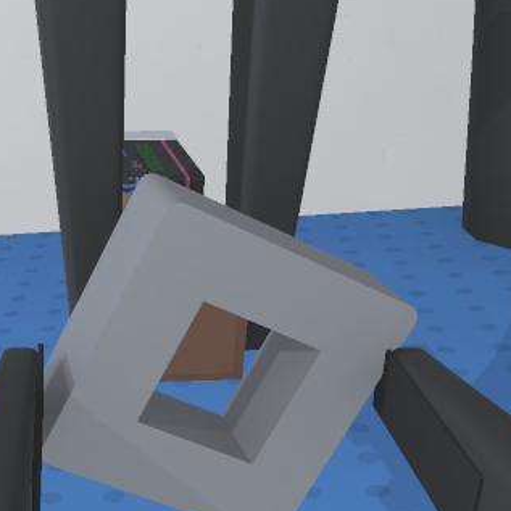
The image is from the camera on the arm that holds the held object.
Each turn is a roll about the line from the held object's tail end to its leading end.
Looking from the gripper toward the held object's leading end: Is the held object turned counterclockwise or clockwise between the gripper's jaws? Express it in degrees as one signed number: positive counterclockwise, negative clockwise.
-26
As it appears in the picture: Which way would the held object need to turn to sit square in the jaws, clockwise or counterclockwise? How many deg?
Counterclockwise, 26°
